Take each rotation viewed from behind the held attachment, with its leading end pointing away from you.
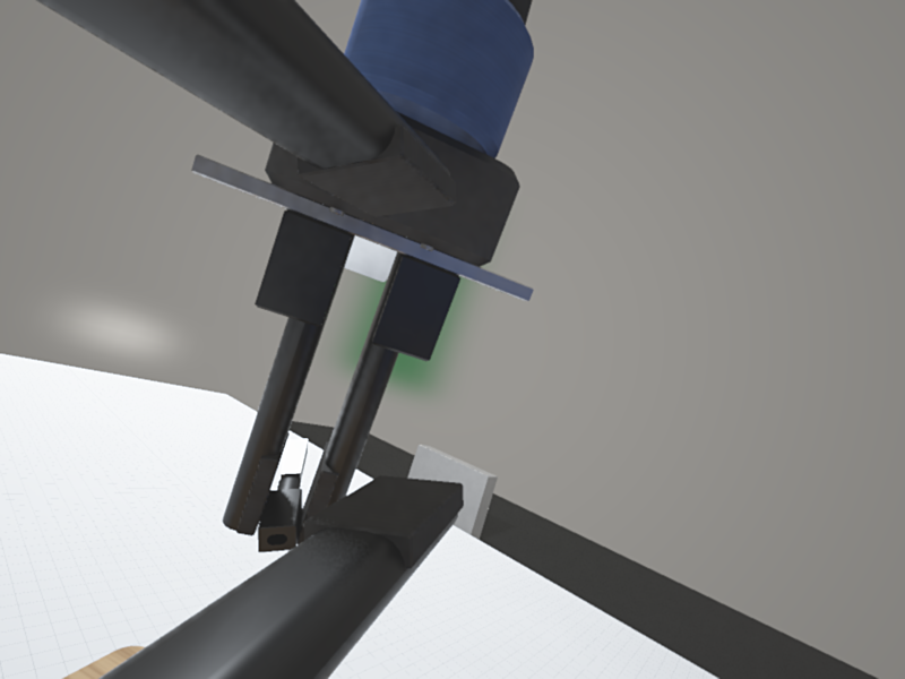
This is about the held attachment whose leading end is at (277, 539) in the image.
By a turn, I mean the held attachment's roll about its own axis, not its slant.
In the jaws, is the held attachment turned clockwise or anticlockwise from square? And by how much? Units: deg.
17° clockwise
